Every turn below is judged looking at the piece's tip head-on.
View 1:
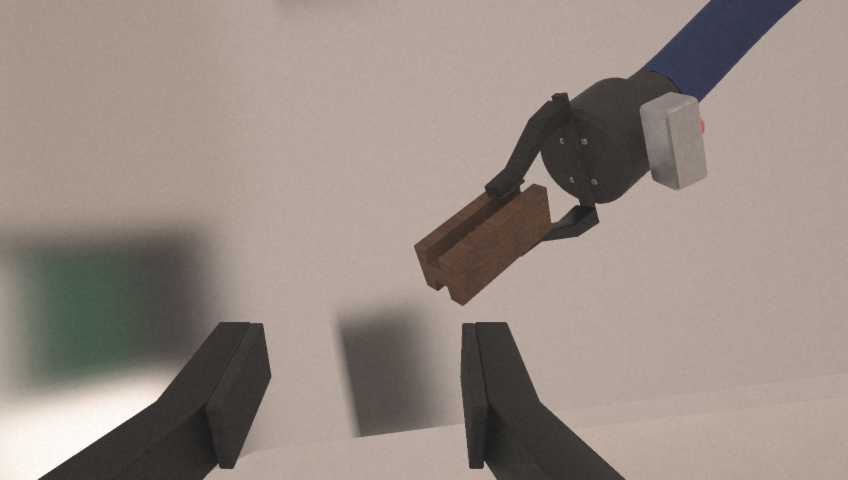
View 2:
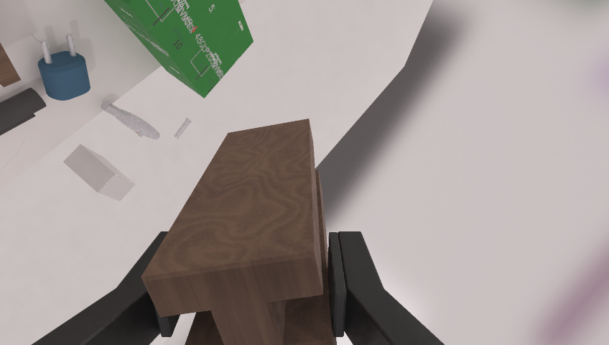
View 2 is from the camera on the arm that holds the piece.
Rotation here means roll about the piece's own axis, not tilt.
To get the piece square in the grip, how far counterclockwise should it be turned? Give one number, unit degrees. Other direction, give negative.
+10

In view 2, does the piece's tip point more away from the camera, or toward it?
away
